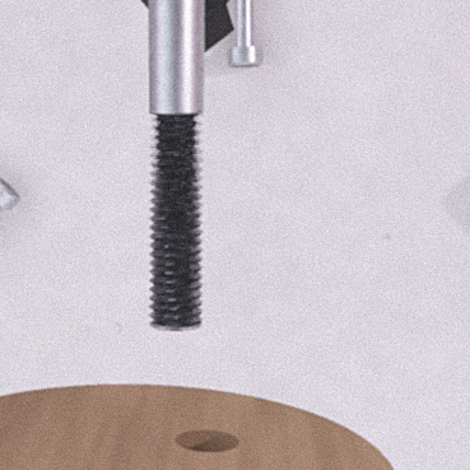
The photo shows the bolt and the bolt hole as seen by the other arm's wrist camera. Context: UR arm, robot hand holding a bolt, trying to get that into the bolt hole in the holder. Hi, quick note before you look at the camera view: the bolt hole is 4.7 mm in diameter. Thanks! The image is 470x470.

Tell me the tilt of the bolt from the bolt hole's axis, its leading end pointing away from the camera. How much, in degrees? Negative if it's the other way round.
-2.7

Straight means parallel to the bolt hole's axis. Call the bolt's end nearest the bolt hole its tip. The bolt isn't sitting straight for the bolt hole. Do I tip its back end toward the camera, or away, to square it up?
Toward

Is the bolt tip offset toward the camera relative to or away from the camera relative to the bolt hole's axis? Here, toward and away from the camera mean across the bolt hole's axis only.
Away

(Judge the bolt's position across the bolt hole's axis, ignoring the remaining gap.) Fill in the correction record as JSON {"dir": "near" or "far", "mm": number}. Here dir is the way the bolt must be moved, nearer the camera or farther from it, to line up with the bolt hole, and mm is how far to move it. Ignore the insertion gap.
{"dir": "near", "mm": 3}

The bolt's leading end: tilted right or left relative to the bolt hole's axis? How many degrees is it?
Right, 1.3°

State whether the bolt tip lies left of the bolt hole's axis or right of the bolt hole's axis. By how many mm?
Left, 2 mm

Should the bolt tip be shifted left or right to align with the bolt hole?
Right

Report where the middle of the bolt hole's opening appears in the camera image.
(207, 440)

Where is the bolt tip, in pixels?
(175, 325)

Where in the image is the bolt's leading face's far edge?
(176, 320)

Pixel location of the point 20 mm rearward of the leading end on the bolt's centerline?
(176, 44)

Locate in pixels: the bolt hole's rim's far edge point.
(206, 429)

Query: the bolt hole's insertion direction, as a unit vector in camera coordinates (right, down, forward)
[-0.01, 0.97, 0.23]

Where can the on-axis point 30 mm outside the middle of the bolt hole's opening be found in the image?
(221, 8)

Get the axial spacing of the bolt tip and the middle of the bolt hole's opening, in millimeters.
8 mm

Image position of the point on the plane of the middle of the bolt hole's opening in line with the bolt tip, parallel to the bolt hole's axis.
(173, 426)

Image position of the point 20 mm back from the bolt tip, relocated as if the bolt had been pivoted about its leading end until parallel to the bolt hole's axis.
(182, 43)

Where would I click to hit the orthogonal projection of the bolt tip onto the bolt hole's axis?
(210, 336)
